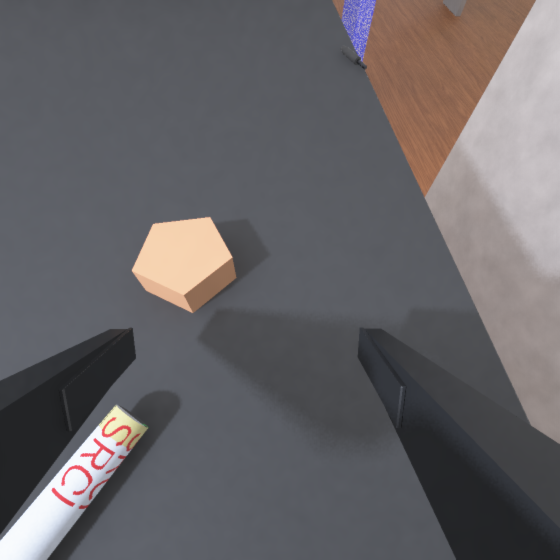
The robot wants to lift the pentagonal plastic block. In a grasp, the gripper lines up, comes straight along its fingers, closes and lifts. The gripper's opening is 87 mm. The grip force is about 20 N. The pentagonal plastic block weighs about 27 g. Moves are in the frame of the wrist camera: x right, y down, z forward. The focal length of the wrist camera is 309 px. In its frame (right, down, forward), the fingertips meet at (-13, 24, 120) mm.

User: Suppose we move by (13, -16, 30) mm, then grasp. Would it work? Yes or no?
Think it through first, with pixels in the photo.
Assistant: Open fingertips: (191, 297) and (369, 297)
Their height above the table: 13 mm
Way in: a finger hits the pentagonal plastic block at (183, 294).
Answer: No

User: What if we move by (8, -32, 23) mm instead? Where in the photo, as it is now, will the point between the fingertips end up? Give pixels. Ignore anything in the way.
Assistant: (269, 263)

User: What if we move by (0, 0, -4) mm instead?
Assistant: (246, 344)
